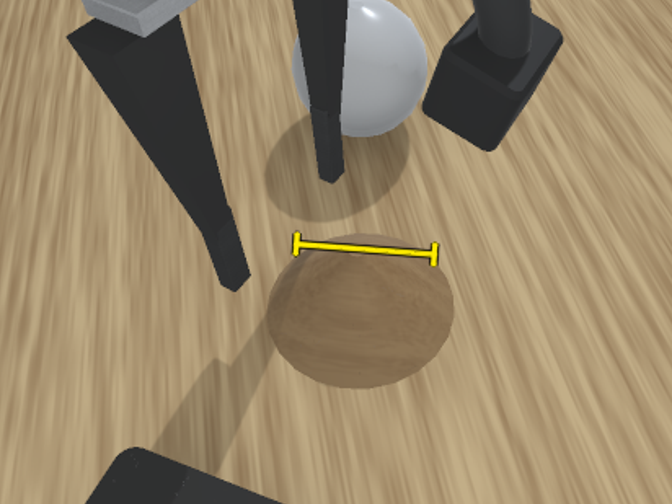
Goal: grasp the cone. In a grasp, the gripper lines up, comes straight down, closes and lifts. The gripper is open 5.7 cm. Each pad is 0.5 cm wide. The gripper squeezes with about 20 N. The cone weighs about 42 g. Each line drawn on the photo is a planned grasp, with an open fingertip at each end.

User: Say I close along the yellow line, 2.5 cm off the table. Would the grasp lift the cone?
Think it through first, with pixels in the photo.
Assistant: Open fingertips: (296, 244) and (434, 254)
Way in: clear.
The fingers overlap it by 0.8 cm from their tips.
They meet a corner or a slope.
That's too steep for friction to hold.
Answer: No.
